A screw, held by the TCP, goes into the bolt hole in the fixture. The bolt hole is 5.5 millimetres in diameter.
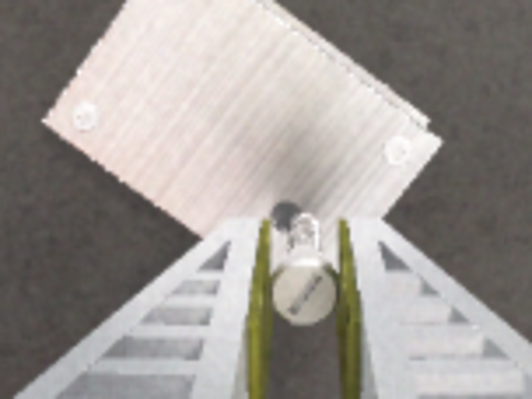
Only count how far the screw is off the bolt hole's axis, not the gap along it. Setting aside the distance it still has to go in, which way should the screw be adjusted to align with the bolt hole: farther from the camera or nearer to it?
Nearer
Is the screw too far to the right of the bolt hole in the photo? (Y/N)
Y
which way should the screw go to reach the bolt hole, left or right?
left
